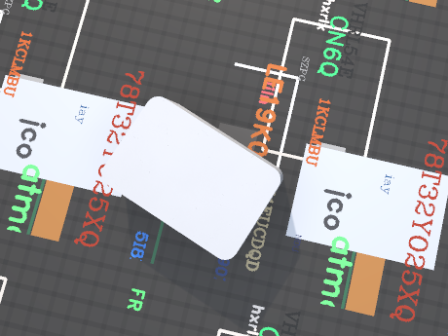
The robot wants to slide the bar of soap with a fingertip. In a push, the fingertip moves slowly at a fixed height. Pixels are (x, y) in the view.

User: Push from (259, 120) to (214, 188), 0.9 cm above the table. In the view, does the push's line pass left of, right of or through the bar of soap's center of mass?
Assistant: Right of it

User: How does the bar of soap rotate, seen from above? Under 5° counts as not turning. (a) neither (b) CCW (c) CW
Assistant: c
